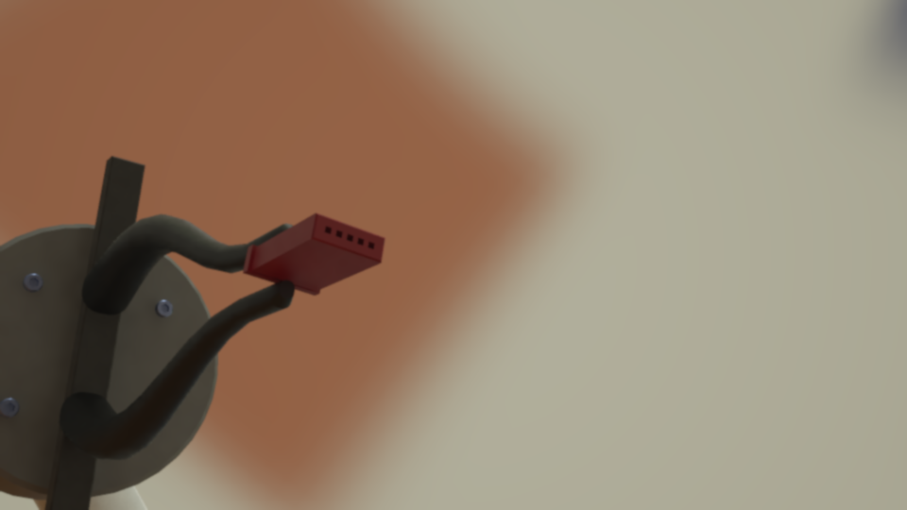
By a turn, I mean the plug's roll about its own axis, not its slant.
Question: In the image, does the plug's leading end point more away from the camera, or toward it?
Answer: Toward
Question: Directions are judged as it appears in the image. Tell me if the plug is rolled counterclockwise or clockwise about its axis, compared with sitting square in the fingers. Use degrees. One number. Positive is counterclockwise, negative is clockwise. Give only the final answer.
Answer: -5
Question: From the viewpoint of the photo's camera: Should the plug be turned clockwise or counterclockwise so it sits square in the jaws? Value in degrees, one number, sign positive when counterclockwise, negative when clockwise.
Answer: +5
